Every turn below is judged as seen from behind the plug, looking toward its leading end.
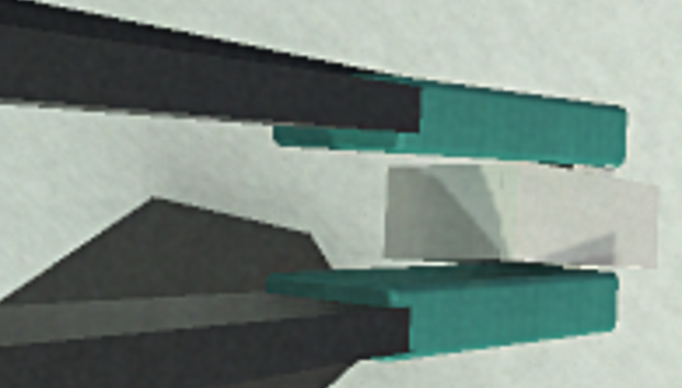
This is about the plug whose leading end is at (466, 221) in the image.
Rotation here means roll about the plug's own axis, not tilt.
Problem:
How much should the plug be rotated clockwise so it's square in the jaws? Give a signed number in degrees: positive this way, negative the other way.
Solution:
-5
